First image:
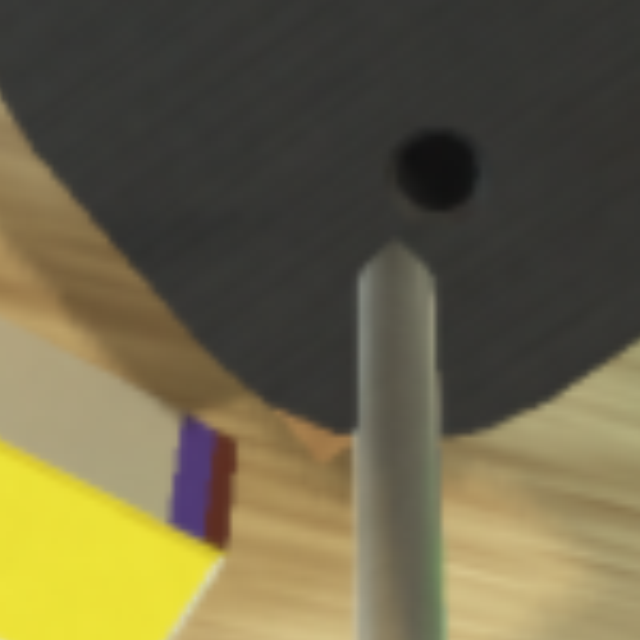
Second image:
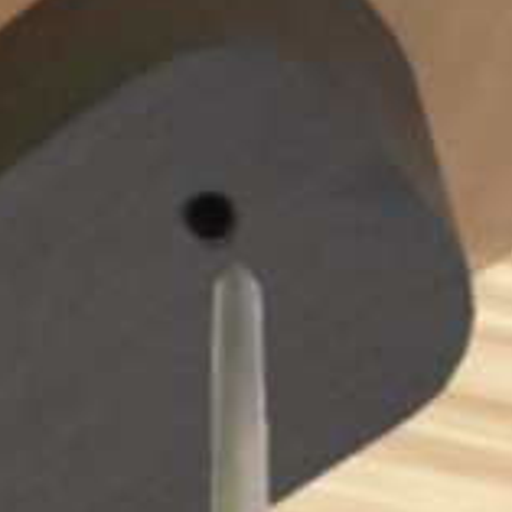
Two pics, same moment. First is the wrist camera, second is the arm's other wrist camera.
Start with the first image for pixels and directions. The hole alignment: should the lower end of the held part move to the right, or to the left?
right
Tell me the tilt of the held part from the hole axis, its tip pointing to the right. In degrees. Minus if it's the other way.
0
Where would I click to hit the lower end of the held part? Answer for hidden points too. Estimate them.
[395, 243]
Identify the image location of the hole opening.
[438, 177]
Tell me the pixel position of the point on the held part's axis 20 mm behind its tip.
[398, 438]
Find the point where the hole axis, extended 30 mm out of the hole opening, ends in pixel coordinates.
[448, 454]
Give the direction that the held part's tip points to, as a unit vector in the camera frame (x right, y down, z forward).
[-0.02, -0.47, 0.88]
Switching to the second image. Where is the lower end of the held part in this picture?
[236, 264]
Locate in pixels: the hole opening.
[209, 220]
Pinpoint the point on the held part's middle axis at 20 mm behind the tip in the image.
[238, 386]
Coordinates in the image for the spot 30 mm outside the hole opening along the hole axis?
[208, 397]
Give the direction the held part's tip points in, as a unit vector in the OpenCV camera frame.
[-0.02, -0.47, 0.88]
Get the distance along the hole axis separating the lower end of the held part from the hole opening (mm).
8.4 mm
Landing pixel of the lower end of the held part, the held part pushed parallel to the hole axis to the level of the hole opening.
[235, 221]
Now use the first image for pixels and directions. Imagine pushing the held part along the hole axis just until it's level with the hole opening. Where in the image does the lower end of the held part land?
[394, 176]
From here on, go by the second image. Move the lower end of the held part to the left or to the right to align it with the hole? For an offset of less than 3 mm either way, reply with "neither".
neither
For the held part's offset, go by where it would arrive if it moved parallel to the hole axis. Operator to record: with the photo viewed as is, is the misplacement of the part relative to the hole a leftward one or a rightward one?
Rightward
